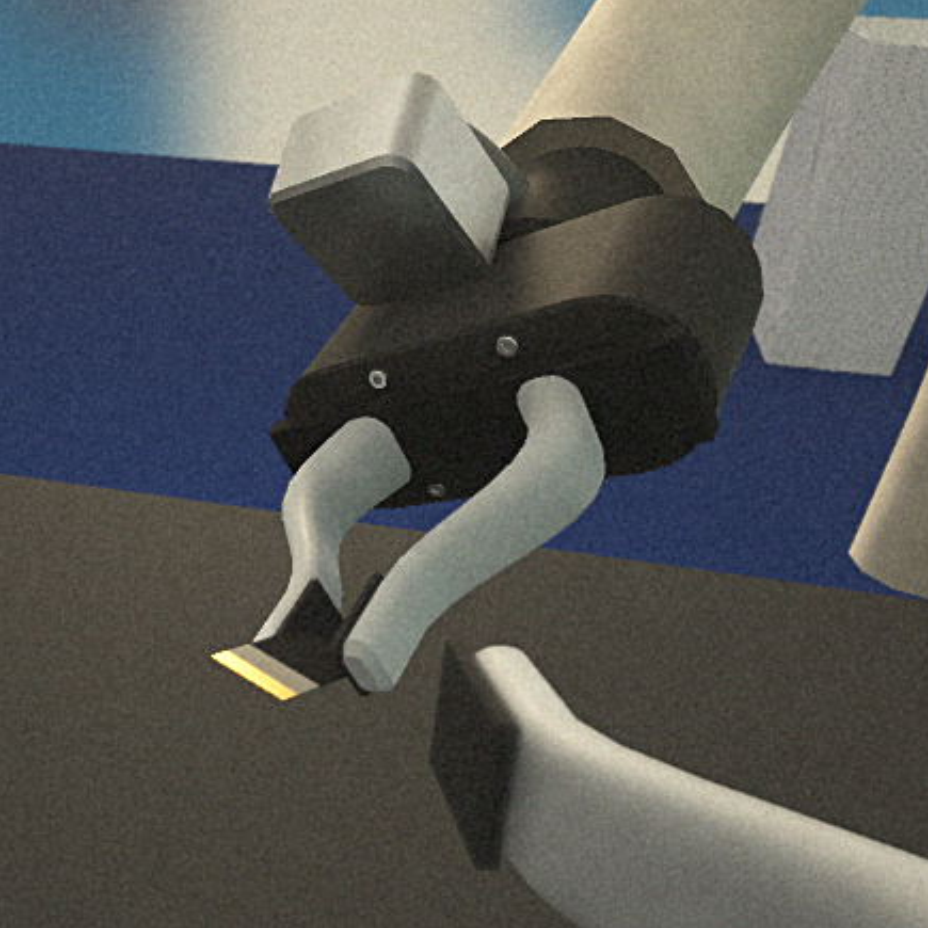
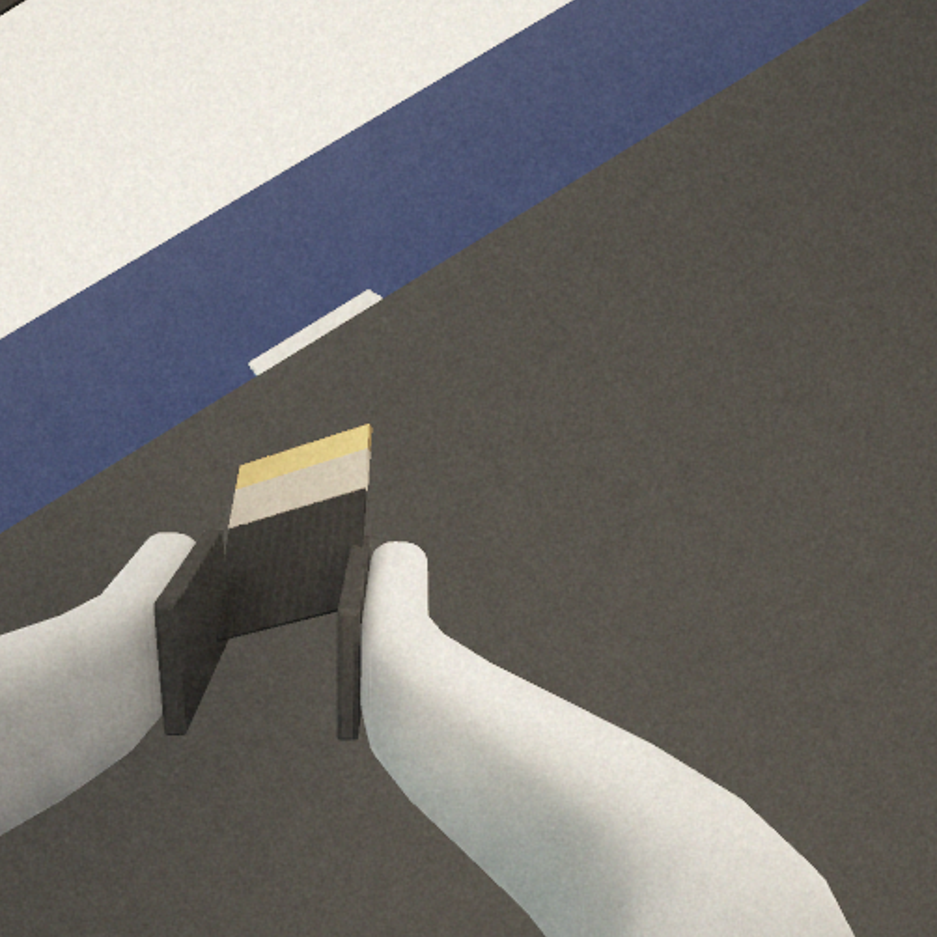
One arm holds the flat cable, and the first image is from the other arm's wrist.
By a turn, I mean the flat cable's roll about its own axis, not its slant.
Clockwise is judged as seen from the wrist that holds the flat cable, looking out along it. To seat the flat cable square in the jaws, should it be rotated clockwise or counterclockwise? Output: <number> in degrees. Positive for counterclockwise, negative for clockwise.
-27
